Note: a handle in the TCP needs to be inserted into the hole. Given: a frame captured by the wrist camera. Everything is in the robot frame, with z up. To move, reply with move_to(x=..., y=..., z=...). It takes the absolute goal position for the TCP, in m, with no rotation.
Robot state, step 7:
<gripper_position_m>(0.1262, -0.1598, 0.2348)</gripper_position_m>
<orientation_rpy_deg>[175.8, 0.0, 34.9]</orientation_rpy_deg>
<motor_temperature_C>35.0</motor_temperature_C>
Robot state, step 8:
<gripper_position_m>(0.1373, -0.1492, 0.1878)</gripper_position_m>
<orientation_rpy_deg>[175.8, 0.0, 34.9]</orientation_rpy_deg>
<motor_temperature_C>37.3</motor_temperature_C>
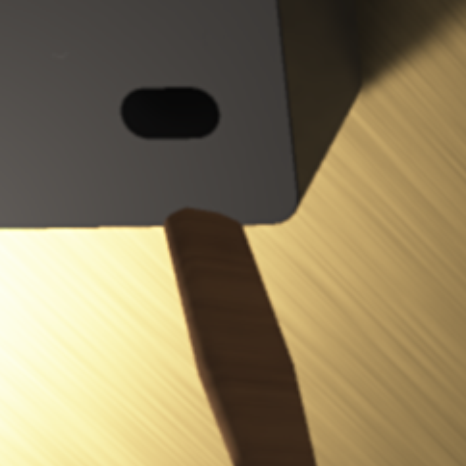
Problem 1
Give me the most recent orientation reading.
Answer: [175.8, 0.0, 34.9]

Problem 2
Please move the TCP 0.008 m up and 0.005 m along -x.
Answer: move_to(x=0.1323, y=-0.1492, z=0.1958)

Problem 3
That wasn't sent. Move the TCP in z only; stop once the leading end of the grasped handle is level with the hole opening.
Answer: move_to(x=0.1373, y=-0.1492, z=0.1664)

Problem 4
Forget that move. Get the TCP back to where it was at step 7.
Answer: move_to(x=0.1262, y=-0.1598, z=0.2348)
